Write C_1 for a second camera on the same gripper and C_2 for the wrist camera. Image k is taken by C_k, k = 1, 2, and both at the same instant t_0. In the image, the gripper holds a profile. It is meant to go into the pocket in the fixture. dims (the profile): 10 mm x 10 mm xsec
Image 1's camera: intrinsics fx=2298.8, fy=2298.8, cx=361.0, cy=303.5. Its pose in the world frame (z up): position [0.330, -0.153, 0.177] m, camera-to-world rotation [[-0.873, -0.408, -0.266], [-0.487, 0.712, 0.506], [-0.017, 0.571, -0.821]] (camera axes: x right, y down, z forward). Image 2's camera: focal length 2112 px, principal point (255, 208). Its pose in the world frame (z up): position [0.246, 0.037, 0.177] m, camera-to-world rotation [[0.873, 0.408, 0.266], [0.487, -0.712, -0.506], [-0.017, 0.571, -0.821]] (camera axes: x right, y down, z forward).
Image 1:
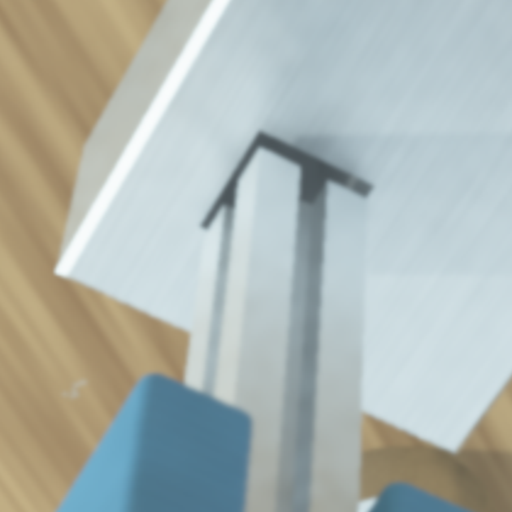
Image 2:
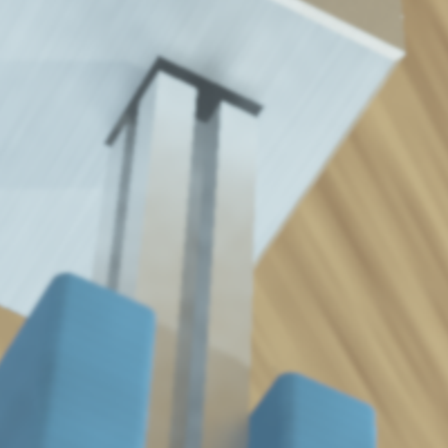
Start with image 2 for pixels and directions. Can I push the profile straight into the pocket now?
Yes. It's lined up and straight, so push it straight in.
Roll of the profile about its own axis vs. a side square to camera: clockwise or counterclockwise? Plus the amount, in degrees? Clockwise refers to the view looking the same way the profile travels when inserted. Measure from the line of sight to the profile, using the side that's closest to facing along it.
24 degrees clockwise
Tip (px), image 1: (285, 218)
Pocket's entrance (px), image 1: (286, 206)
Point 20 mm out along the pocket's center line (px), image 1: (274, 347)
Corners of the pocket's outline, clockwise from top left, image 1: (258, 129), (375, 185), (312, 280), (198, 226)
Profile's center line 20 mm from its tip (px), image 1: (273, 361)
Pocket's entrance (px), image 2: (183, 125)
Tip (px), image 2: (182, 136)
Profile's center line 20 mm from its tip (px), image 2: (171, 267)
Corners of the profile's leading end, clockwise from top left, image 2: (159, 71), (257, 118), (204, 198), (108, 153)
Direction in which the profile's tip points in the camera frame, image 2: [0.02, -0.57, 0.82]
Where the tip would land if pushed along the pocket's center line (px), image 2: (183, 125)
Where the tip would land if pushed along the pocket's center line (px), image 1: (286, 206)
